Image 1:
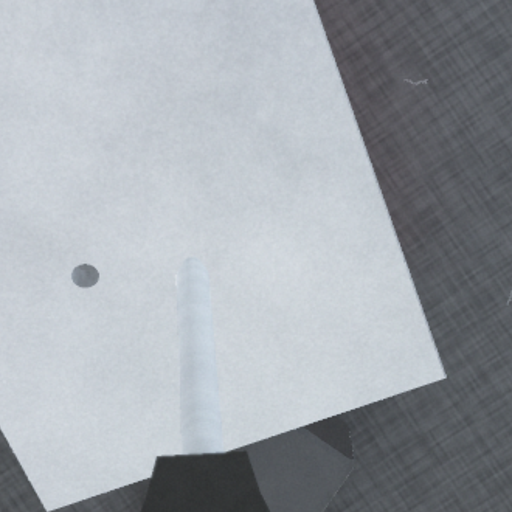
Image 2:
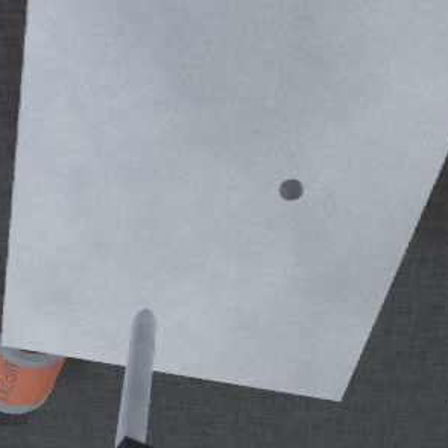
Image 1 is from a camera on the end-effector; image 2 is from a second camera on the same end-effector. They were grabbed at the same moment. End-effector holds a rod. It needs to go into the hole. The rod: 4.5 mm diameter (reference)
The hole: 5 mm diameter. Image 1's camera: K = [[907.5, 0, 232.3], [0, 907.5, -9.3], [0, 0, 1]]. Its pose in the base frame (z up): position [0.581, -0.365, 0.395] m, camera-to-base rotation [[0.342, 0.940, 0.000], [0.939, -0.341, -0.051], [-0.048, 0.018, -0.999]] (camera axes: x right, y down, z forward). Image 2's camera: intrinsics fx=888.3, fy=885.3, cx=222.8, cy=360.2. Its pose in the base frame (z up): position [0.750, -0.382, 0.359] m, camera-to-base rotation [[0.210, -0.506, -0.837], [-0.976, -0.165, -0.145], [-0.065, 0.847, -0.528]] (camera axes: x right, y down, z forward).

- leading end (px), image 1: (191, 264)
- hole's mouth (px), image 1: (85, 276)
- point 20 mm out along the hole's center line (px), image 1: (72, 351)
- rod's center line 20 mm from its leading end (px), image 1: (197, 364)
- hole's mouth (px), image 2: (291, 190)
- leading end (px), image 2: (145, 314)
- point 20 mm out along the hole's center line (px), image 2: (297, 245)
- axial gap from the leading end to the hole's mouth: 30.3 mm
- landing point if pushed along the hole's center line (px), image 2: (155, 225)
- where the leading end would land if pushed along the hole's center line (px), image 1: (189, 162)
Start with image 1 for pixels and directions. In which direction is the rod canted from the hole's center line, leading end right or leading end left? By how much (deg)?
left, 1.4 degrees
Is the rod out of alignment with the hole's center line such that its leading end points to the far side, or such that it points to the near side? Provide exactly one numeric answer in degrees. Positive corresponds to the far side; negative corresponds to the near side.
-1.5
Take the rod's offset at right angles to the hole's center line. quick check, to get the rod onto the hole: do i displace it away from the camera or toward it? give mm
away from the camera, 24.0 mm
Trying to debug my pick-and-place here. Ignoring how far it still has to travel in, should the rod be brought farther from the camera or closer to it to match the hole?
Farther
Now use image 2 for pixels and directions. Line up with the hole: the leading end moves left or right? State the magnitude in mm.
right, 28.0 mm
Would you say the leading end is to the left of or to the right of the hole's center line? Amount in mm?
left, 28.0 mm
